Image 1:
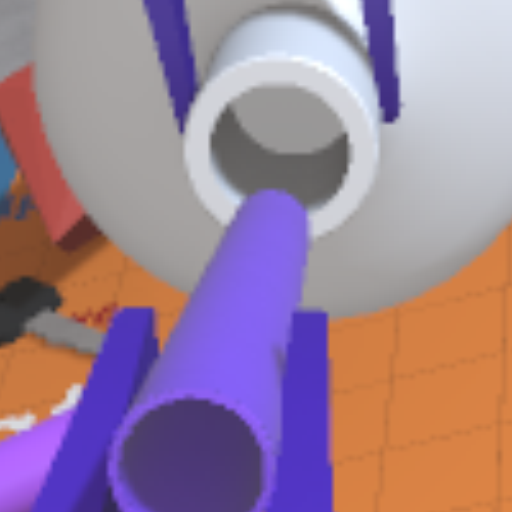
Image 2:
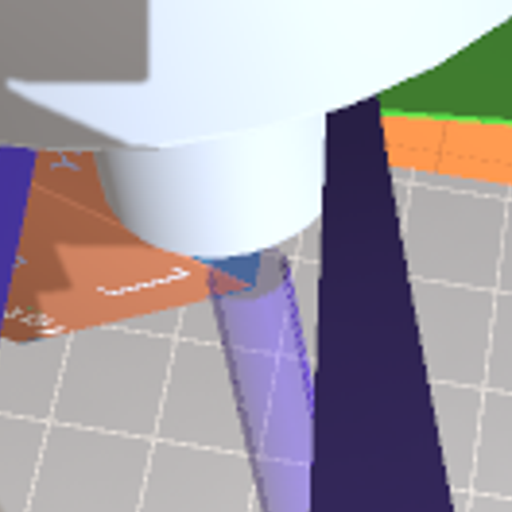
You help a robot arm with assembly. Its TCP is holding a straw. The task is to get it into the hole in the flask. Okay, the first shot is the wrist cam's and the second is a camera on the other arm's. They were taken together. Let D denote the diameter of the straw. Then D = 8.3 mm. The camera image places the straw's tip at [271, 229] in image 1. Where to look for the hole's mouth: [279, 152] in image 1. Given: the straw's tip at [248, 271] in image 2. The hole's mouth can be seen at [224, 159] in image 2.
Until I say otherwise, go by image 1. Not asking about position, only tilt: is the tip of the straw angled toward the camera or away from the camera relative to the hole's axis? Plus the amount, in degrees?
Away, 11.0°
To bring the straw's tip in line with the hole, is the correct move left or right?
Left
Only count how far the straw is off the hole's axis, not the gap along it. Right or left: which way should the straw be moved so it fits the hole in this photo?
left
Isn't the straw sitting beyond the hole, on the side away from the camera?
Yes
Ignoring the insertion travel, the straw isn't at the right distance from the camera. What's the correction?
Bring it closer to the camera.
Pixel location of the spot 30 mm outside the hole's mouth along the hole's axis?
[262, 227]
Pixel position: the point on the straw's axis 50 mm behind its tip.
[252, 286]
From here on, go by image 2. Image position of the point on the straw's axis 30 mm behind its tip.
[290, 468]
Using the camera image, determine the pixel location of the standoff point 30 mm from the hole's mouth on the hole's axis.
[257, 345]
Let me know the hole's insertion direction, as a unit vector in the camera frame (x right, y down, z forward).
[-0.05, -0.68, -0.73]
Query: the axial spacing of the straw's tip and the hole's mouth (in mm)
21.2 mm
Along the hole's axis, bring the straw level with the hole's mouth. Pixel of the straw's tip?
[224, 134]
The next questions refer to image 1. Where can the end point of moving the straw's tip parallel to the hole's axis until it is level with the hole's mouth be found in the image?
[282, 177]
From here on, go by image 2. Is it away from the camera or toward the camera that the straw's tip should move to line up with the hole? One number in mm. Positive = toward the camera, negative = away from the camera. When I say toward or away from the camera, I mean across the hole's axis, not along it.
2.9
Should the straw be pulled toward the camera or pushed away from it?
pulled
